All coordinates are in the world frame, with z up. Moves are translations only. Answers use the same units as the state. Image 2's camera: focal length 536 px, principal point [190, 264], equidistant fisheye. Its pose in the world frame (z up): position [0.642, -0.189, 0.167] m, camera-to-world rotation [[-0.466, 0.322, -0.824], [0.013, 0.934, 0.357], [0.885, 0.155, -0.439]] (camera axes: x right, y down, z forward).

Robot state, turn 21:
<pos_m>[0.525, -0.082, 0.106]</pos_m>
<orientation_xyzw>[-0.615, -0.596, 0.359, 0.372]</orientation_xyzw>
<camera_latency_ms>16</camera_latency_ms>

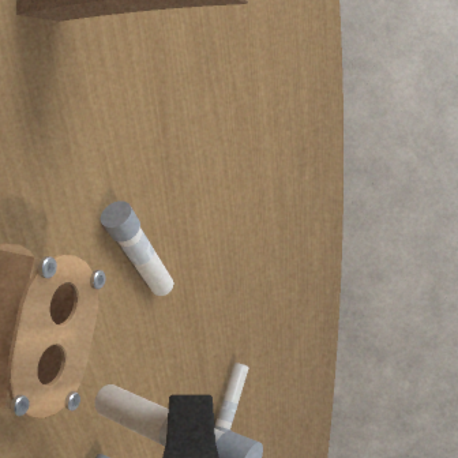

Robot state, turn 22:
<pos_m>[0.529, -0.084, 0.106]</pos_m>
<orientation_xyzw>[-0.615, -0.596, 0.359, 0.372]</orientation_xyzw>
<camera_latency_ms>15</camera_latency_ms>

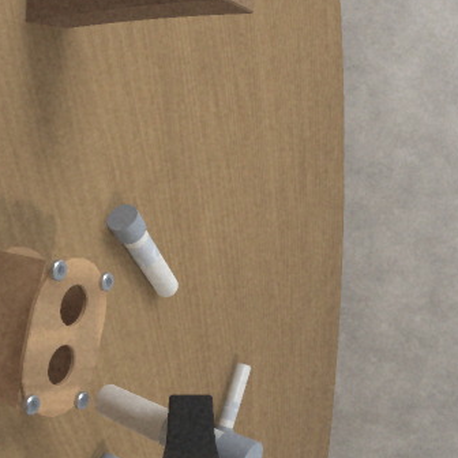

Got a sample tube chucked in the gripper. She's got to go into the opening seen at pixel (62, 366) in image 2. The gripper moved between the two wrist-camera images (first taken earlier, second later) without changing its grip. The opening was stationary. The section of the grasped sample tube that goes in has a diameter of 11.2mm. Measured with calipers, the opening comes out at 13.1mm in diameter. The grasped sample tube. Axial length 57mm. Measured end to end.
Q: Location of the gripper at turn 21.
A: [0.525, -0.082, 0.106]
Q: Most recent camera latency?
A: 15 ms
